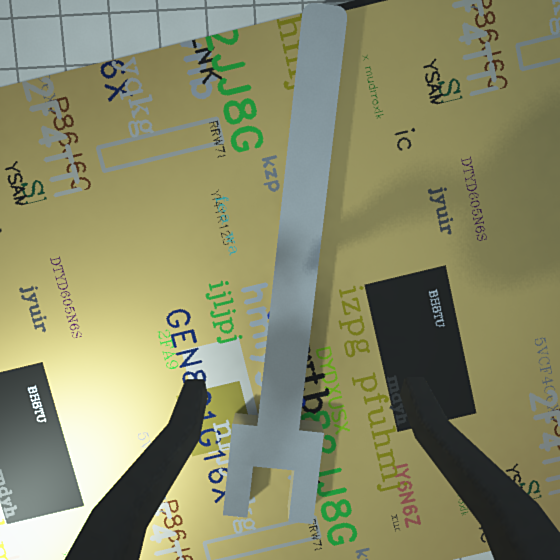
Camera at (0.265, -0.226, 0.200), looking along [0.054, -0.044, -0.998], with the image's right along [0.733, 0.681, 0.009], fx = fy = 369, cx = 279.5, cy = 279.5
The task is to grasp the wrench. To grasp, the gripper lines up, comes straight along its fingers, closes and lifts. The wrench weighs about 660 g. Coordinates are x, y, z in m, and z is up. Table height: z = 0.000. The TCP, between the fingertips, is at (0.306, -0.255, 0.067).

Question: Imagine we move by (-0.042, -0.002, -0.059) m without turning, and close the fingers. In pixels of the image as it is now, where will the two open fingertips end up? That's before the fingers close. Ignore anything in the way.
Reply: (166, 297) and (304, 296)

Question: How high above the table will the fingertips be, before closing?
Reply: 0.008 m

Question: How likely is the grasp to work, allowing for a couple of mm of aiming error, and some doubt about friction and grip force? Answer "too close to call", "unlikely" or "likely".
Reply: unlikely
